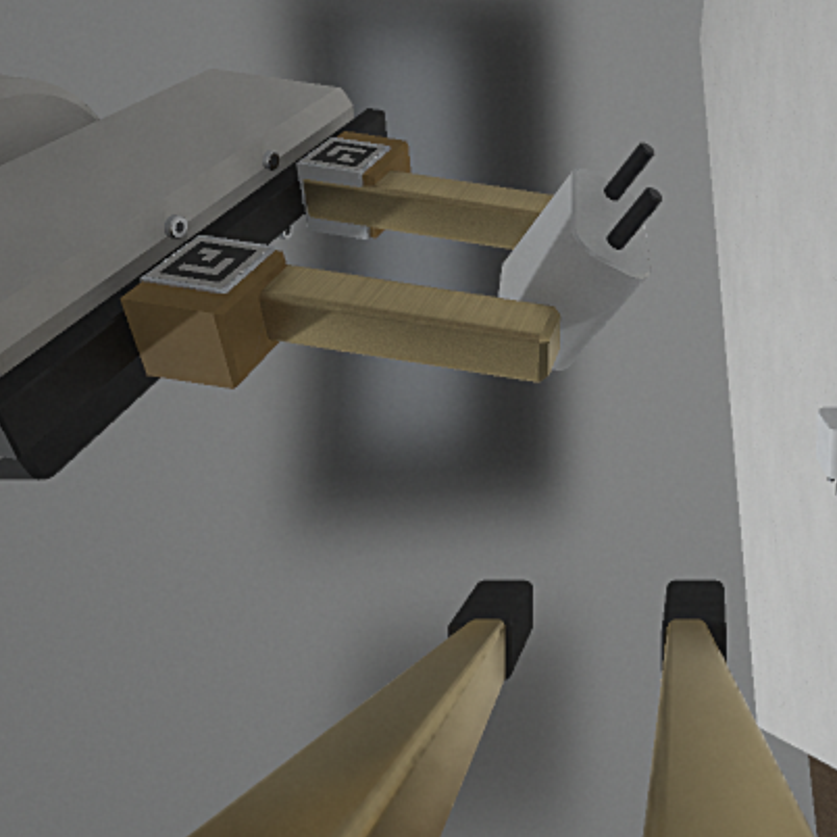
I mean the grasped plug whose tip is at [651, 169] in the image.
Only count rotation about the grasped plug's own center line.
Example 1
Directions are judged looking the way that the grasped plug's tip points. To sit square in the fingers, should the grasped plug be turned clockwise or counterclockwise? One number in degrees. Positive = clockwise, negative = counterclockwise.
-14
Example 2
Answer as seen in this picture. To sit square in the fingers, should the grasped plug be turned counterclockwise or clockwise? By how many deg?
Clockwise, 14°
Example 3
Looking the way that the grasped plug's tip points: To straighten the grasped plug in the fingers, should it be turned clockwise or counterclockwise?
Counterclockwise
